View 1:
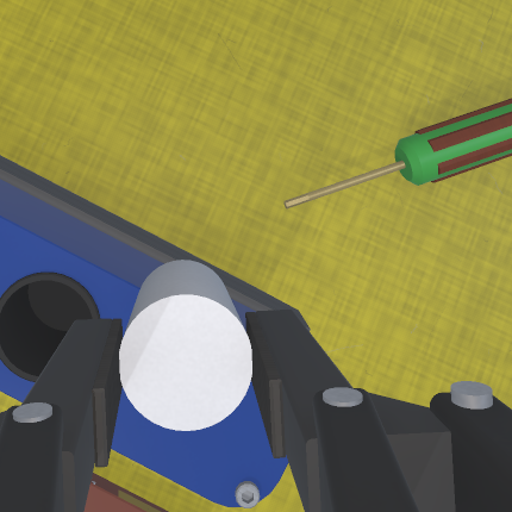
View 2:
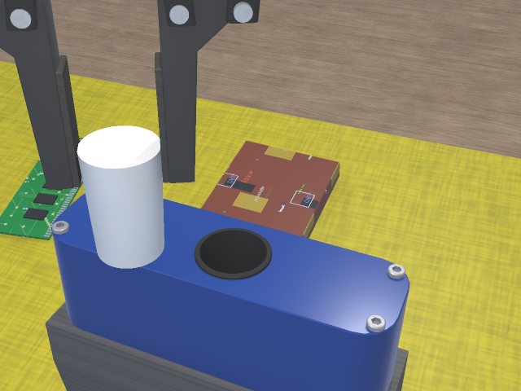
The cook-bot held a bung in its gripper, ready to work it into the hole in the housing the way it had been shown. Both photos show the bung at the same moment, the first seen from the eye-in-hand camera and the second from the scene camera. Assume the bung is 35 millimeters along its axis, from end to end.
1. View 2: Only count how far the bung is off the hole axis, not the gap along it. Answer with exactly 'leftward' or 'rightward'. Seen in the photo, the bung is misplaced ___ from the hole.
leftward

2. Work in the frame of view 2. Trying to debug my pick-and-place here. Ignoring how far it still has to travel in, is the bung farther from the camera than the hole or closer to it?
Closer
